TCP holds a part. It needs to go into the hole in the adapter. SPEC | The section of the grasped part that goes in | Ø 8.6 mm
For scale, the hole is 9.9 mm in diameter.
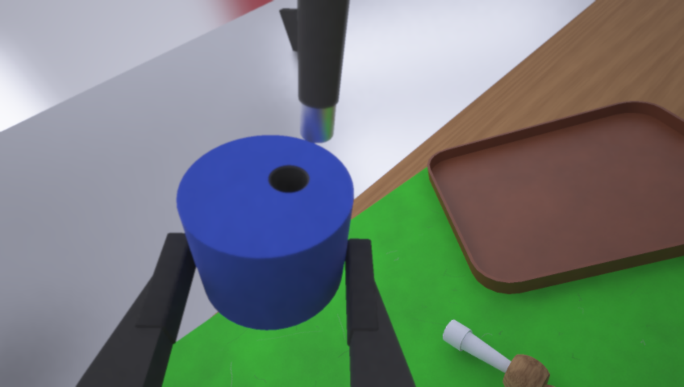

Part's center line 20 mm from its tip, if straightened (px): (319, 58)
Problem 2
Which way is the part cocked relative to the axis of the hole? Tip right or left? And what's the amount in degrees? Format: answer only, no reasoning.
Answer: 0.5 degrees left
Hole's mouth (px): (288, 178)
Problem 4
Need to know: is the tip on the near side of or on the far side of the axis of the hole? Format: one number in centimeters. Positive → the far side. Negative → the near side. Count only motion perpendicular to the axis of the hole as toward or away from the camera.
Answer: 0.53
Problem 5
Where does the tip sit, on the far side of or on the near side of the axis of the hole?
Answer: Far side
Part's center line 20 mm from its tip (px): (320, 57)
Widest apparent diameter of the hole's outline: 38 px
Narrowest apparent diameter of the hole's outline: 25 px
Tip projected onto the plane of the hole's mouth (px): (315, 165)
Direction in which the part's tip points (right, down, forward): [-0.09, 0.72, 0.69]
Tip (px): (316, 133)
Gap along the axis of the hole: 1.08 cm
